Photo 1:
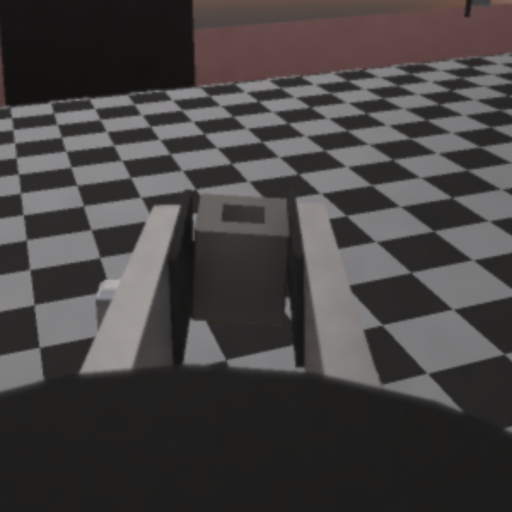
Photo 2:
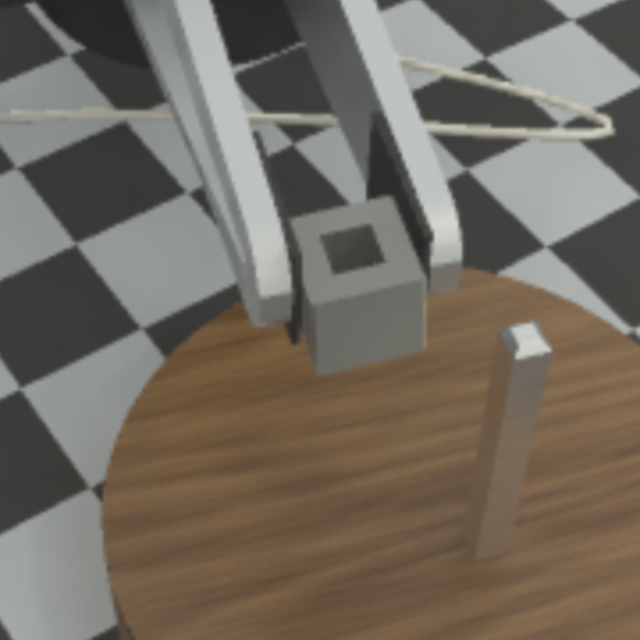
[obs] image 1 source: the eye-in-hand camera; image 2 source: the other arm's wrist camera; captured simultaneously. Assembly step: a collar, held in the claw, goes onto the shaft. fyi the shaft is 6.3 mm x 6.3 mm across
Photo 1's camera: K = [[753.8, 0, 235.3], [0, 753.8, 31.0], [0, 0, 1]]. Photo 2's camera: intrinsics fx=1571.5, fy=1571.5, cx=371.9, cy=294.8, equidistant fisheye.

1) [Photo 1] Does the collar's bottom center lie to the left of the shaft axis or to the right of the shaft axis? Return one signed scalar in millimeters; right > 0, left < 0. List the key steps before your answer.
Bottom at [238, 299], shaft at [113, 284]
Gap along the axis ≈ 0.9 mm
Pushed straight on, it lands at [238, 304]
Its miss has a component of 123.2 px right
Scale that way ≈ 5.34 px/mm
Offset = 123.2 / 5.34 = 23.1 mm
So: 23.1
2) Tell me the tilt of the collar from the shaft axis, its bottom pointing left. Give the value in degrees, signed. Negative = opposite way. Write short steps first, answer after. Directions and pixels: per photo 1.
Bottom at [238, 299]
10 mm back along its center line: [241, 248]
If it were straight, that would be at [236, 248]
The difference has a component of 4.5 px right
At about 5.53 px/mm, that's 4.5 / 5.53 = 0.8 mm
Its upper end leans asin(0.8 / 10) = 5° that way, so its bottom points left
So: 5
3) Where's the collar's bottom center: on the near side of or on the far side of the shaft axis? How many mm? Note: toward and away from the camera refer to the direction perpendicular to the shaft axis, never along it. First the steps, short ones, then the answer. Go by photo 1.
Photo 1: bottom at [238, 299], shaft at [113, 284]
Photo 2: bottom at [356, 322], shaft at [526, 334]
Let g be the gap along the axis, d the offset away from photo 1's camera, and s the offset to the right in photo 1
s ≈ 23.1 mm
In photo 1 it looks -5.2 mm out along the axis: 0.88 g + 0.47 d - 0.04 s = -5.2
In photo 2 it looks -3.2 mm out along the axis: 0.65 g - 0.62 d - 0.45 s = -3.2
Solving: g = 0.9 mm, d = -10.7 mm
So: Near side, 10.7 mm
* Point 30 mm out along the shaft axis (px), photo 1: [105, 135]
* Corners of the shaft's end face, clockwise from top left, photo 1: [105, 279], [124, 279], [122, 288], [103, 289]
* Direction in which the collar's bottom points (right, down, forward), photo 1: [-0.06, 0.98, 0.17]
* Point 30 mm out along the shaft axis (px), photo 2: [553, 192]
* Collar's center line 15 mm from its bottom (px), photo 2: [352, 256]
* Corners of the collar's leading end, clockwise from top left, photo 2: [289, 294], [393, 269], [425, 351], [317, 378]
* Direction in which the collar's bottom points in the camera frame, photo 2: [0.02, 0.63, 0.78]
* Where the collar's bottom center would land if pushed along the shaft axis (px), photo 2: [356, 326]
